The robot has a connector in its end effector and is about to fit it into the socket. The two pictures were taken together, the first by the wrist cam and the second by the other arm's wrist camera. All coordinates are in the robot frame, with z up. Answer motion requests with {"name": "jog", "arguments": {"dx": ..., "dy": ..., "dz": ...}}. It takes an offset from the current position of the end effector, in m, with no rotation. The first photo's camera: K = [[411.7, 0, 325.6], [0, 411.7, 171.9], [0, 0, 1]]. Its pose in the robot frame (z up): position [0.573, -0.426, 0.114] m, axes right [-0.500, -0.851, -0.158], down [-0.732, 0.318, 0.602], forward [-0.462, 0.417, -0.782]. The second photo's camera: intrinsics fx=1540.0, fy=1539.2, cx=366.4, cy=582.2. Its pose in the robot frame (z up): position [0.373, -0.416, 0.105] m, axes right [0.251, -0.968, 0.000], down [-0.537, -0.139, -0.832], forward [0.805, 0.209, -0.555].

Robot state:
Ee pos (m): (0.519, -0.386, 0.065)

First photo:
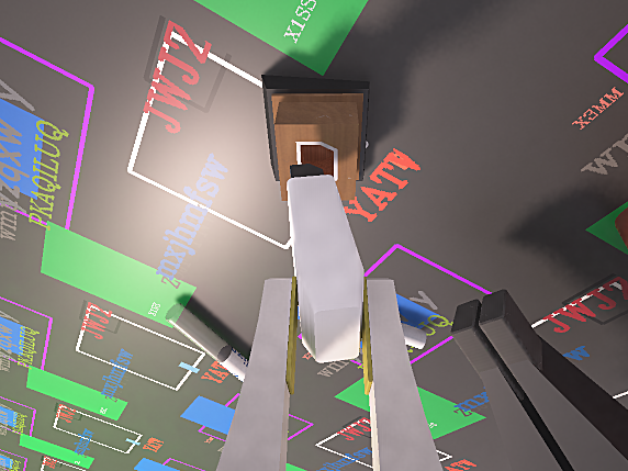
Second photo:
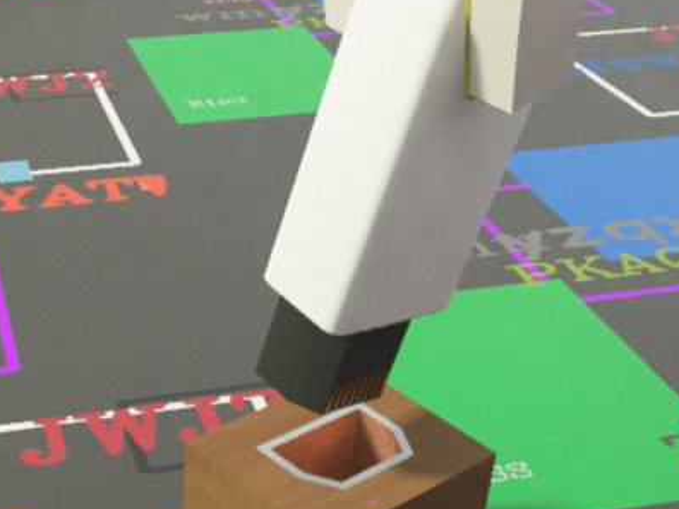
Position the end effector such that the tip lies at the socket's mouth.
{"name": "jog", "arguments": {"dx": 0.000, "dy": -0.002, "dz": -0.008}}
